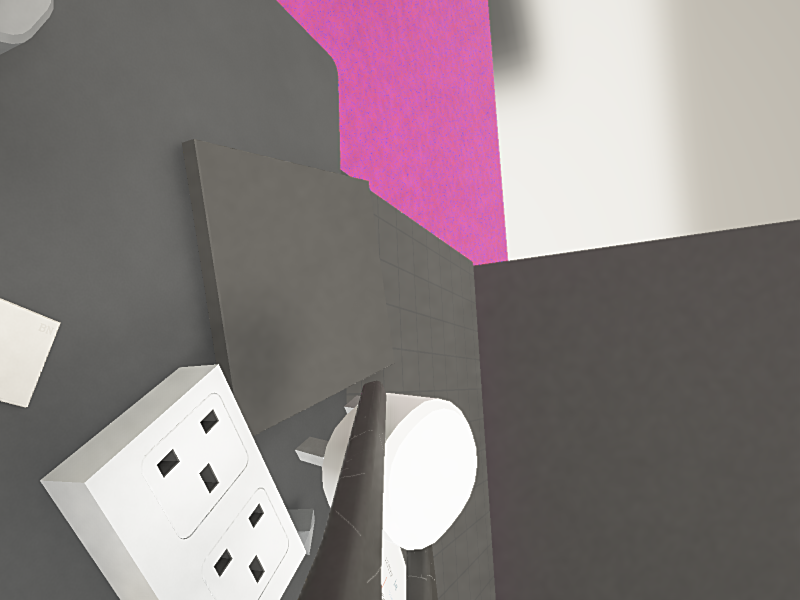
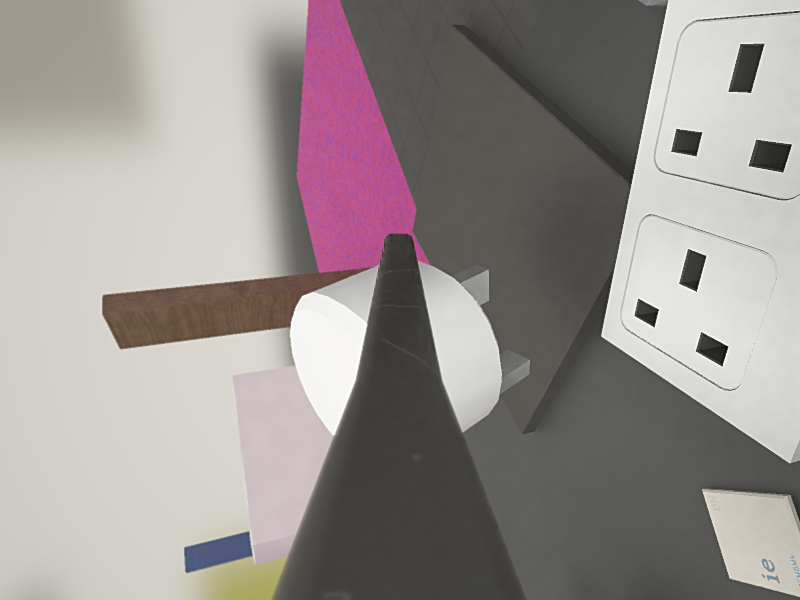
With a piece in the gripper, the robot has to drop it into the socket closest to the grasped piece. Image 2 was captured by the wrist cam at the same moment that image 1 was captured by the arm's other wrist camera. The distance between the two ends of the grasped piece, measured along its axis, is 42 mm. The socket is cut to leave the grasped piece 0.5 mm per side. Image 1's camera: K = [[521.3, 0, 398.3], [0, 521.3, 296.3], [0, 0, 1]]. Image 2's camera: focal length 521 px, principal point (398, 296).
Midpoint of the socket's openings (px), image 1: (201, 462)
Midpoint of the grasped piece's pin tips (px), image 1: (340, 449)
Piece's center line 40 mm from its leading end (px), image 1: (430, 471)
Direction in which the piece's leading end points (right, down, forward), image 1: [-0.70, 0.05, 0.72]
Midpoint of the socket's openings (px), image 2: (685, 297)
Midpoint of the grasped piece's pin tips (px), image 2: (483, 310)
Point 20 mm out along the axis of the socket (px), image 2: (623, 306)
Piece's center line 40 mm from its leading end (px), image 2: (348, 383)
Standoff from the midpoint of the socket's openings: 54.8 mm
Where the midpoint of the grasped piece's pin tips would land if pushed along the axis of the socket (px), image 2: (662, 285)
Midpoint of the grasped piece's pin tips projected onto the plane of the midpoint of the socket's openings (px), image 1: (214, 448)

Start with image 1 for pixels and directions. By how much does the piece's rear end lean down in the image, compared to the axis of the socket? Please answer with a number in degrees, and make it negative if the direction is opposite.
9

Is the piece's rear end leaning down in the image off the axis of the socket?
Yes

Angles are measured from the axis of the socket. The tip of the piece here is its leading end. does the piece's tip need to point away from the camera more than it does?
no

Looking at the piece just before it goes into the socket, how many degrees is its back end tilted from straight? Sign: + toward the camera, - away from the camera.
+20°

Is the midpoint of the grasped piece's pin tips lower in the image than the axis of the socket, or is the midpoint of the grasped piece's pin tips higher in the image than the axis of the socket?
Higher

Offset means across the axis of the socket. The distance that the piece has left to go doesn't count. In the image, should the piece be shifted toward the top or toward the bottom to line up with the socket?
Toward the bottom

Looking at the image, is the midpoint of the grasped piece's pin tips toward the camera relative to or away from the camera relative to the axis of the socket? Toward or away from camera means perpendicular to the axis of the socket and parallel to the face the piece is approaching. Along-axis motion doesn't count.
Away

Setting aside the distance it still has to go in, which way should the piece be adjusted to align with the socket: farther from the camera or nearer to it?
Nearer
